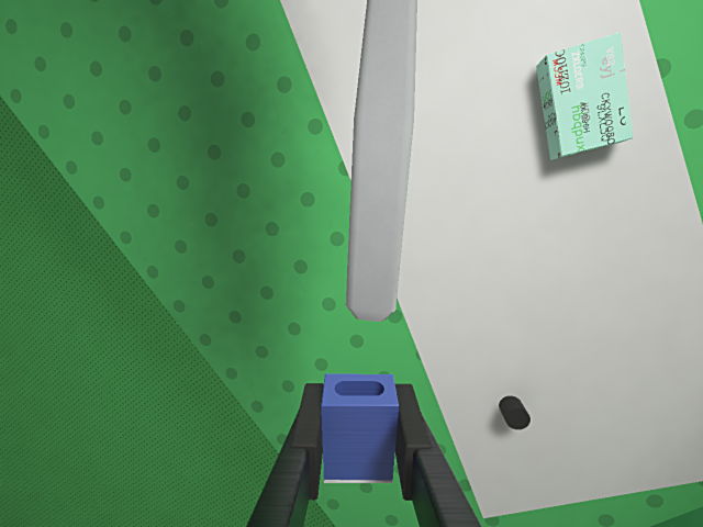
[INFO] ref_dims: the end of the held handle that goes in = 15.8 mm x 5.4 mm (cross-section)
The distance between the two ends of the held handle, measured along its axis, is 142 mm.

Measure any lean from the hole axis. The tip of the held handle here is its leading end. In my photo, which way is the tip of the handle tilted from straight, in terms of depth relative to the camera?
Toward the camera
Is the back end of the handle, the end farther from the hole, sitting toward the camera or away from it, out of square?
Away from it
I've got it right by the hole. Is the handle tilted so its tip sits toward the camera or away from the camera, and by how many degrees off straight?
Tip toward the camera, 3.7°
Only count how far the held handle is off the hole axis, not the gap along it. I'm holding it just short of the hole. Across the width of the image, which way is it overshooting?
To the right.
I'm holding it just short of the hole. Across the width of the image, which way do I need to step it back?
To the left.
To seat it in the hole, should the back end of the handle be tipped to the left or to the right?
left
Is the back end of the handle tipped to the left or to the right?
right
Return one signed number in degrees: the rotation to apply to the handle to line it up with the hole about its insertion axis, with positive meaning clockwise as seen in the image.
-8.6
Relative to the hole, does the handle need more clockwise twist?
No.
